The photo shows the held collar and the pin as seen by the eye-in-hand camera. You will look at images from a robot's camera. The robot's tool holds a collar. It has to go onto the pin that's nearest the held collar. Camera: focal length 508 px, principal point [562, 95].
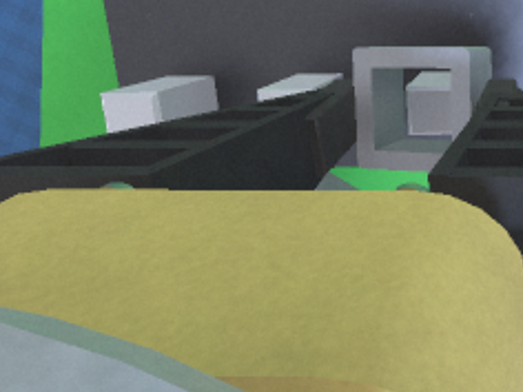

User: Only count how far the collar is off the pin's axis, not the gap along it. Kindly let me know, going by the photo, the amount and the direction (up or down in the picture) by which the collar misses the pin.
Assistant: Up, 4.0 mm
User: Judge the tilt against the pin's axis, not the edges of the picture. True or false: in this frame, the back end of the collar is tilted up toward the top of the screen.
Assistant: True
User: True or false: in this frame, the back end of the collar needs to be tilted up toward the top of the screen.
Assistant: False
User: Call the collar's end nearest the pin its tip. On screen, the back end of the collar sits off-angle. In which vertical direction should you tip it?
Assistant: Down
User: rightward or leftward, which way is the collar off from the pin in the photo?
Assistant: rightward
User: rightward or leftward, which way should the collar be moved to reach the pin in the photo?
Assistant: leftward
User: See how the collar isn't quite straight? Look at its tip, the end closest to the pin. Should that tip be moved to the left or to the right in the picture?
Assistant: Left
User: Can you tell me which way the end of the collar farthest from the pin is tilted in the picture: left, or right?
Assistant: Left
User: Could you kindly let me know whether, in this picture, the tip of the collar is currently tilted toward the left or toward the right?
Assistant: The tip is tilted toward the right.
